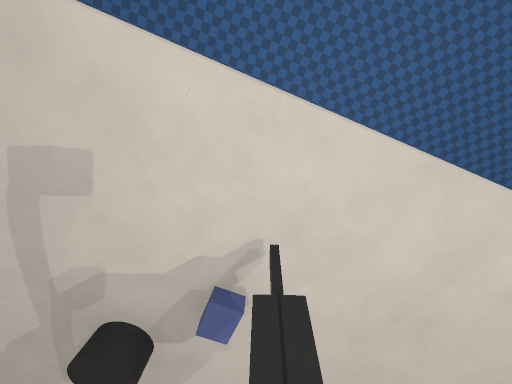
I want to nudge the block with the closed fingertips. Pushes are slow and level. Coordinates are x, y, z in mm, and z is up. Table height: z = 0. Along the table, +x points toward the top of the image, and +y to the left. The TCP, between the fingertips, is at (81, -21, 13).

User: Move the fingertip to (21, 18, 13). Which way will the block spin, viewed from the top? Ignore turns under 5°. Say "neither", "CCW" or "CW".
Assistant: neither
